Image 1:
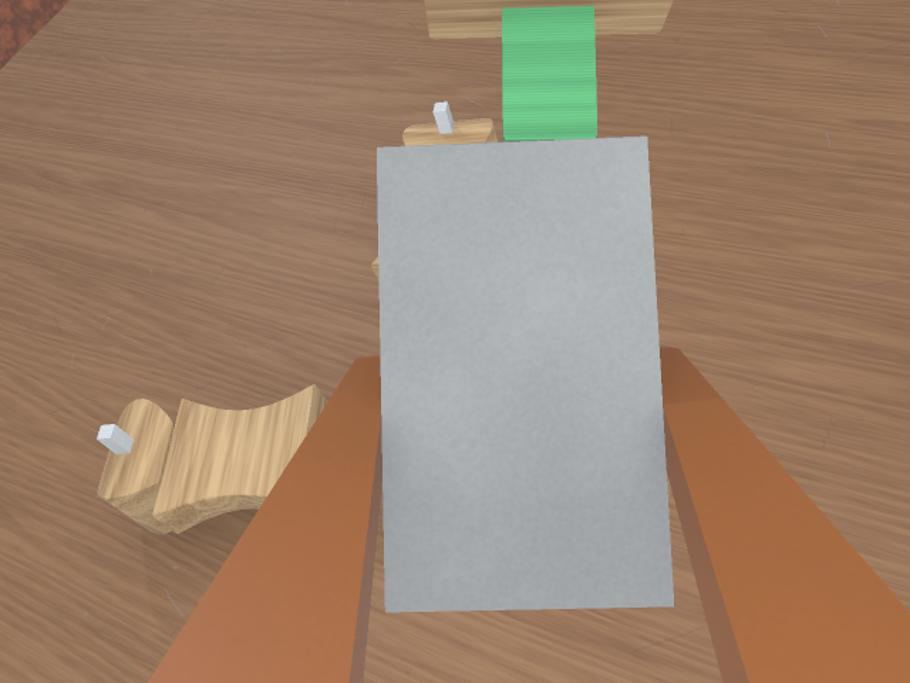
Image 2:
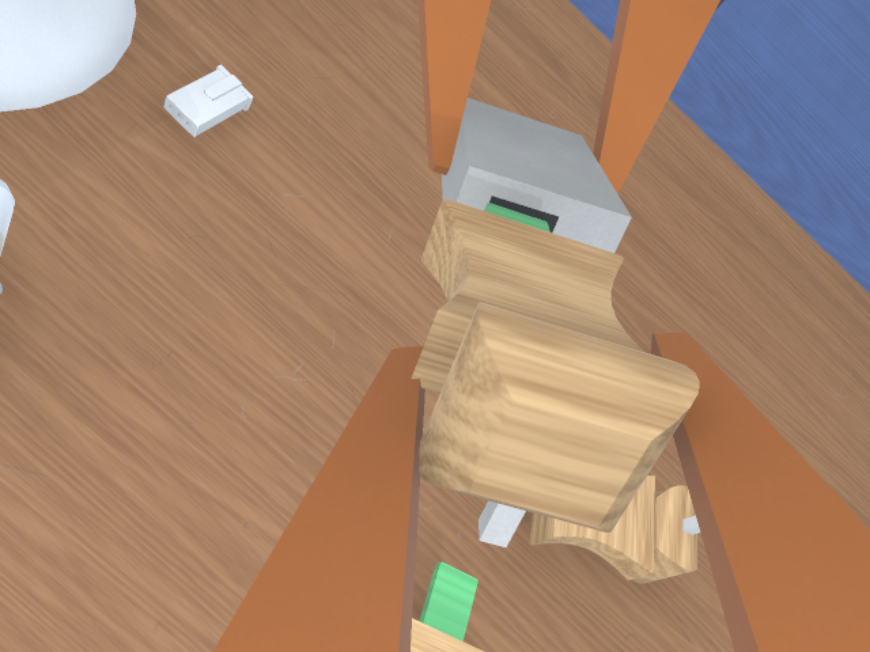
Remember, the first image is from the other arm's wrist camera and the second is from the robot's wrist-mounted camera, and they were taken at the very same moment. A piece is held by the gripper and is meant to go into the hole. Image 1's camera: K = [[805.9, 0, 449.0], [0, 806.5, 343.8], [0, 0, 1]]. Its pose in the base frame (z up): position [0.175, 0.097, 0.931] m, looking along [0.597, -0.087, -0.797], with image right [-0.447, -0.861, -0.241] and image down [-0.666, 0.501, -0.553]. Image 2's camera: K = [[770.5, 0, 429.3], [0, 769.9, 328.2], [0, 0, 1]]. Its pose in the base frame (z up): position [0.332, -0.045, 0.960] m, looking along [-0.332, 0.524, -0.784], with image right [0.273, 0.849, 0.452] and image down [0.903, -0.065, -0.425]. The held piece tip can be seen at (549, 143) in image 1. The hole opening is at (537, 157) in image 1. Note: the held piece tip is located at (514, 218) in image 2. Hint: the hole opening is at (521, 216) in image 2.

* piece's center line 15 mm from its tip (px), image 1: (547, 48)
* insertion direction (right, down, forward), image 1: [0.03, 0.99, -0.11]
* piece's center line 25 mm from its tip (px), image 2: (523, 269)
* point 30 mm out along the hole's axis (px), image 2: (538, 277)
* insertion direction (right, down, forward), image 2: [0.00, -0.50, 0.87]
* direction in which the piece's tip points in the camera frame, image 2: [0.03, -0.51, 0.86]
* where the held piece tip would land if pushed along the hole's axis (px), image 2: (513, 214)
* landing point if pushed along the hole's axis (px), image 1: (550, 157)
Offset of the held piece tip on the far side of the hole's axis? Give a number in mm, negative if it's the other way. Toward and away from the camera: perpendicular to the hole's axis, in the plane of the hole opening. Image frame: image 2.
-1.0
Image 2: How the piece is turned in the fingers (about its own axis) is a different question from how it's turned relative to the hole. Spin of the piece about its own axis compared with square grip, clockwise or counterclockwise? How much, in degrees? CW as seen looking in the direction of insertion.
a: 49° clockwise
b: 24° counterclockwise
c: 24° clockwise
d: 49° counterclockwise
c
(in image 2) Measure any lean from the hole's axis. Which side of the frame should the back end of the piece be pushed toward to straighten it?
Right
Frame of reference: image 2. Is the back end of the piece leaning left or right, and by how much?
Left, 2°
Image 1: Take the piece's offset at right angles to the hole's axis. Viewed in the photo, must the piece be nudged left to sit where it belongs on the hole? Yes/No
Yes
